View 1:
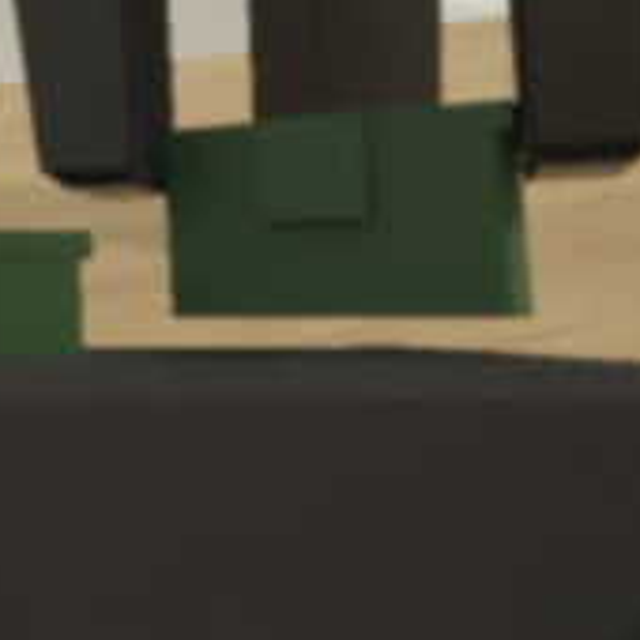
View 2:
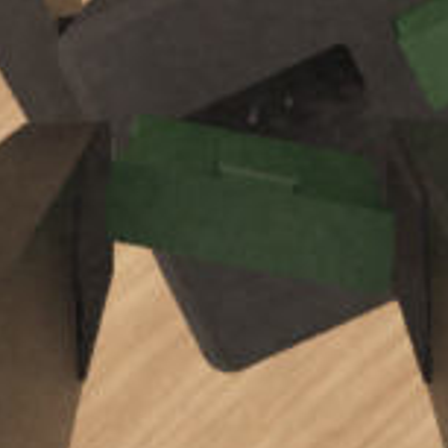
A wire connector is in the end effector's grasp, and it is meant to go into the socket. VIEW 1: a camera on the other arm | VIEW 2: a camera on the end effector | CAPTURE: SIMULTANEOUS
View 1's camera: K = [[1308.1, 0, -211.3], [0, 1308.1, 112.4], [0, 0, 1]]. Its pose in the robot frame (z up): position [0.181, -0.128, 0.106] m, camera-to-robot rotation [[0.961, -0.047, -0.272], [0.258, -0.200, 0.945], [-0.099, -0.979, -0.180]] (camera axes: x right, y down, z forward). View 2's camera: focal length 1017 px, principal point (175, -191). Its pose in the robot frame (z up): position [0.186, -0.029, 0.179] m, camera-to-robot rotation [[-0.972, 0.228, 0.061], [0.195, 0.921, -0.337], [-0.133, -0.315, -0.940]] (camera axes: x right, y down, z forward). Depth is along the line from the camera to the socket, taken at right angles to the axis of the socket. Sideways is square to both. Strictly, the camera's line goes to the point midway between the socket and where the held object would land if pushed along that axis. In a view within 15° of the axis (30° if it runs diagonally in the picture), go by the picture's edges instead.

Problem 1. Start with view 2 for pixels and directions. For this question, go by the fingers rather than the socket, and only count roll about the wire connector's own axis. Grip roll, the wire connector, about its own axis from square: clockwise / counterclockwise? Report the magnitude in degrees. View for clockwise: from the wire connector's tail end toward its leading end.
11° clockwise
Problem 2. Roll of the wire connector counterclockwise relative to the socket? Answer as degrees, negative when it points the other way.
-36
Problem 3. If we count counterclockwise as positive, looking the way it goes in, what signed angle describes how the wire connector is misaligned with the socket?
-36°
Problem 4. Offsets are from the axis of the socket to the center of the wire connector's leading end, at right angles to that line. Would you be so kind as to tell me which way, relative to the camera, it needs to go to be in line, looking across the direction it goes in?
Toward the camera
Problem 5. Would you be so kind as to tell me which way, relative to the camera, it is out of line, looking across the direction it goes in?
Away from the camera
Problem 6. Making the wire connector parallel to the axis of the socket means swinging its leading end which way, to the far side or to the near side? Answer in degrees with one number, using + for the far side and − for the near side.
0
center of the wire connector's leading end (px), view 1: (343, 318)
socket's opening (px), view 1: (329, 354)
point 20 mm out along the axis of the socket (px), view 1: (311, 78)
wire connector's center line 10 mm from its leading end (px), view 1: (333, 182)
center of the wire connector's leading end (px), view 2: (247, 166)
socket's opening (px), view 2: (253, 123)
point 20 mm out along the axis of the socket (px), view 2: (256, 200)
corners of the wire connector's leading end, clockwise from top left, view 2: (136, 111), (370, 156), (358, 221), (125, 175)
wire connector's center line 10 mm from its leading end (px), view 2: (248, 205)
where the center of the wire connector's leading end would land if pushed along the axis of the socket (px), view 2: (246, 157)
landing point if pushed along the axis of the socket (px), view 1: (345, 353)
